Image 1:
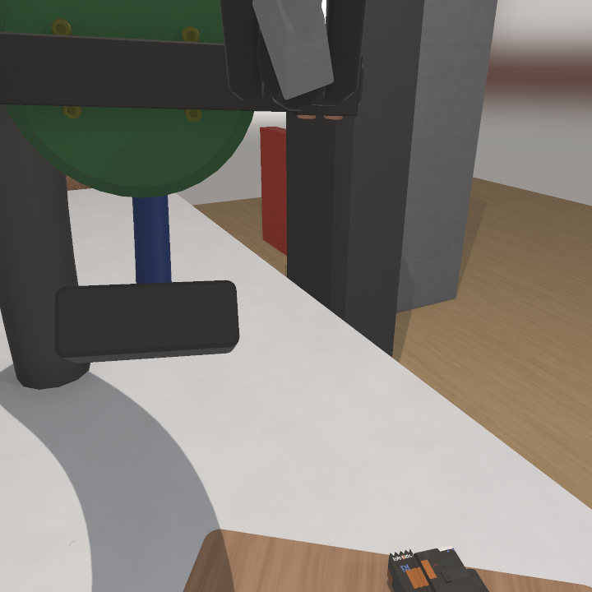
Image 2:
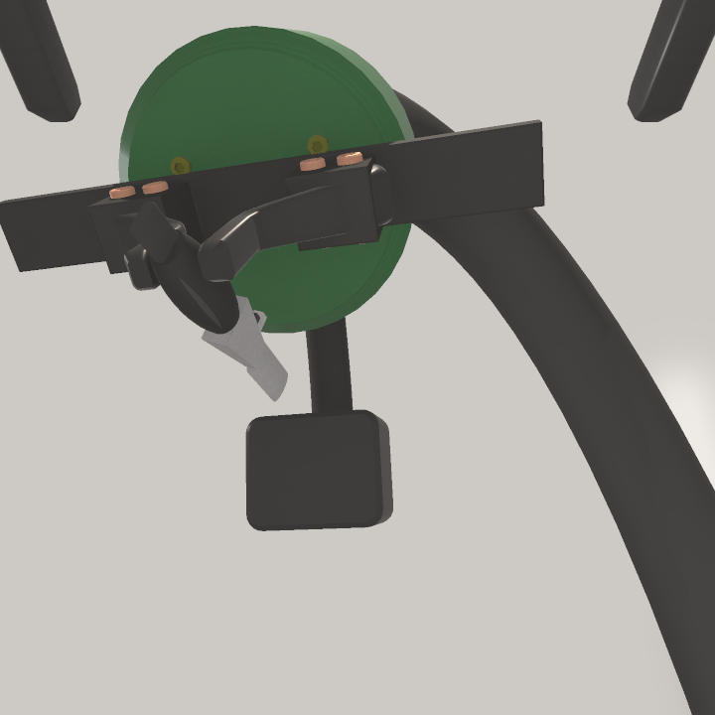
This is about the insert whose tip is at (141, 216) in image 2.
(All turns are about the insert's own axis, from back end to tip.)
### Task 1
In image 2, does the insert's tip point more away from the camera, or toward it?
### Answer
Toward
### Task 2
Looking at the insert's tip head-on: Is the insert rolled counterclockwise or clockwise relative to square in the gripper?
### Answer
Clockwise
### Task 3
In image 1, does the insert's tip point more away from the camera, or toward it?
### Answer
Away
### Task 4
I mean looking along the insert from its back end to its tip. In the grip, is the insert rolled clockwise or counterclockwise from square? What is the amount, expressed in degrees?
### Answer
Counterclockwise, 19°
